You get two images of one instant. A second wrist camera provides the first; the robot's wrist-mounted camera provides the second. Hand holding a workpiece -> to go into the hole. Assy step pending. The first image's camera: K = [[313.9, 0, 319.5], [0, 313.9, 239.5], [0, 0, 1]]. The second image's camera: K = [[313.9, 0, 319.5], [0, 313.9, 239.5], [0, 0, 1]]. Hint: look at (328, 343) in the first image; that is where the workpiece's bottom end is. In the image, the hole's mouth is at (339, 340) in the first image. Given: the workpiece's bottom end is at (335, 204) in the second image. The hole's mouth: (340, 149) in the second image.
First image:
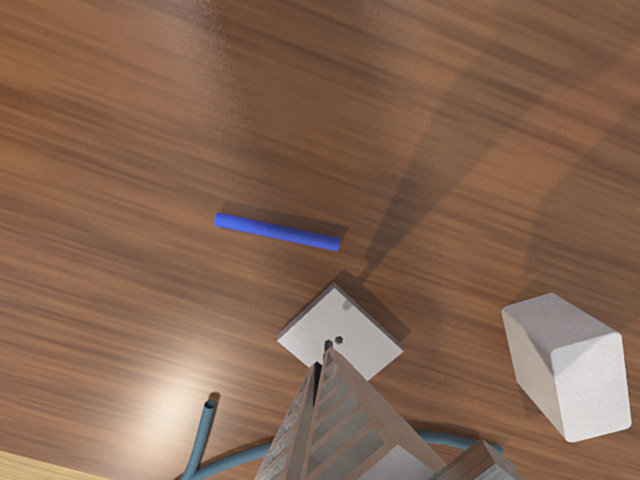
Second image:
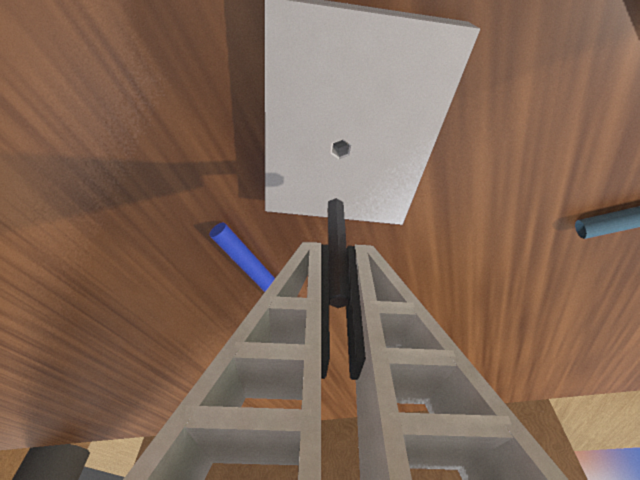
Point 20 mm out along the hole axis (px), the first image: (341, 364)
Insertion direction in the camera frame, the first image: [0.01, -0.27, 0.96]
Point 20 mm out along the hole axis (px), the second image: (343, 193)
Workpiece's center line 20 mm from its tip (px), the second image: (337, 262)
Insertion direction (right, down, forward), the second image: [0.01, -0.69, 0.72]
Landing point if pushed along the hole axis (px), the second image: (334, 177)
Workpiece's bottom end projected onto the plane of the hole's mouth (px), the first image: (328, 329)
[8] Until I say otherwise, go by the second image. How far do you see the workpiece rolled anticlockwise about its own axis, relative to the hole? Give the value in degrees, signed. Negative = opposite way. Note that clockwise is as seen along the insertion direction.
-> 3
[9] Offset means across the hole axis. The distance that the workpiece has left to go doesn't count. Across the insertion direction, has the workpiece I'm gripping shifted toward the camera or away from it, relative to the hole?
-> It has shifted away from the camera.
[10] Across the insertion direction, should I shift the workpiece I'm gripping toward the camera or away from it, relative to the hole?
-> I should shift it toward the camera.
